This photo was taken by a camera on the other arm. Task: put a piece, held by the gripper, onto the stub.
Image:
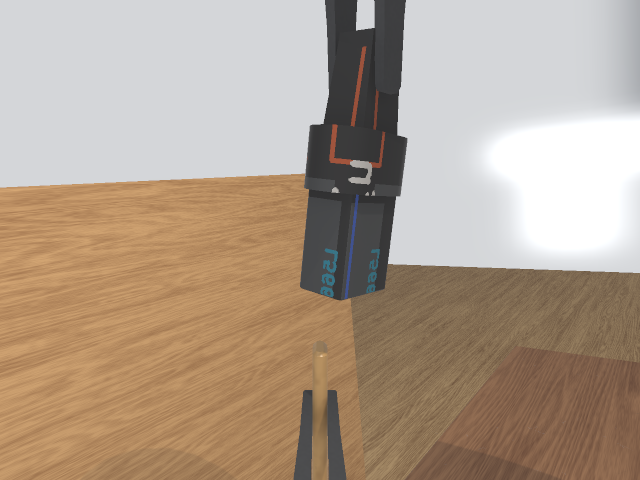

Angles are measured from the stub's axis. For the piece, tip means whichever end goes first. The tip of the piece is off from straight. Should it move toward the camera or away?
toward

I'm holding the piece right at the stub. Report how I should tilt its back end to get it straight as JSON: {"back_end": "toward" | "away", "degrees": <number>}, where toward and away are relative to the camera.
{"back_end": "away", "degrees": 2.6}
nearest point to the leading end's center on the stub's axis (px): [320, 288]

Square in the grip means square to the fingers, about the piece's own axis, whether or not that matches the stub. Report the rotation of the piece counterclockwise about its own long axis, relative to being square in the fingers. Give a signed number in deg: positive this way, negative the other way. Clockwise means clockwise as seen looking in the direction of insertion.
4.1
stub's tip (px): [320, 346]
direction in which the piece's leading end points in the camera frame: [-0.10, 0.98, 0.15]

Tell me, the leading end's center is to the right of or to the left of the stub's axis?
right
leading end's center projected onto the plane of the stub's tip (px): [343, 346]
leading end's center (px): [343, 288]

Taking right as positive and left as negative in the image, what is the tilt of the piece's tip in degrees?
-5.7°

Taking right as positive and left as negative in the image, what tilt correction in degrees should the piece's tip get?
5.7°

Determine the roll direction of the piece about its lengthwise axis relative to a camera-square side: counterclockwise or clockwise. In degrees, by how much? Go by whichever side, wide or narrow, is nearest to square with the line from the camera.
35.3° clockwise

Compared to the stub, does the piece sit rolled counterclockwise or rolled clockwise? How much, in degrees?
39.7° clockwise

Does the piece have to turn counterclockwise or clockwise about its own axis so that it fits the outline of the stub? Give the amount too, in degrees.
39.7° counterclockwise
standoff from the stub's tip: 13 mm
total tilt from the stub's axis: 6.3°
